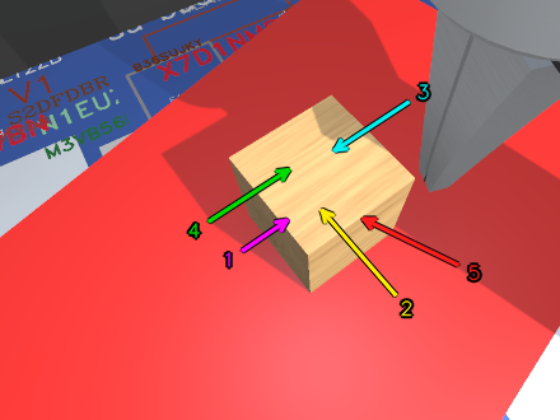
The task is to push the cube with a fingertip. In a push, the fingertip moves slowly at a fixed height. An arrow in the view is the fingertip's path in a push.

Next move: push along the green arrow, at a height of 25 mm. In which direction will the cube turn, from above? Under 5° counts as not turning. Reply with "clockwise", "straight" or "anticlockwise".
clockwise
